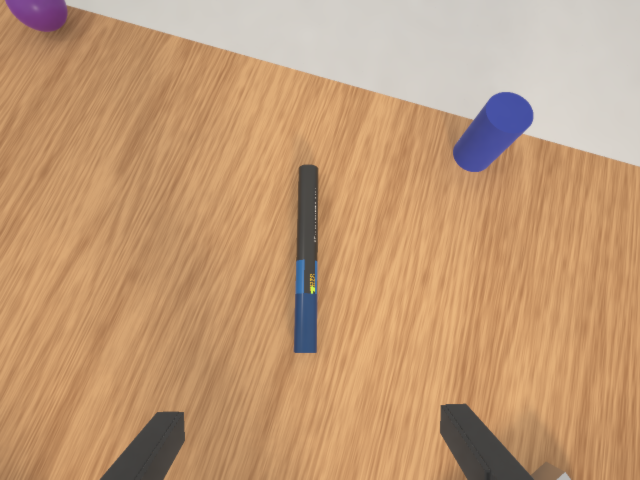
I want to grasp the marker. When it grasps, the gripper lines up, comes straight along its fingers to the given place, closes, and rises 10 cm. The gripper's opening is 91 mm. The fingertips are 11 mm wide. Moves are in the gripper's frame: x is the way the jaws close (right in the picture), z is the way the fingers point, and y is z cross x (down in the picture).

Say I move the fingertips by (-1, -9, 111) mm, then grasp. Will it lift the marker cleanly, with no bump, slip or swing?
No
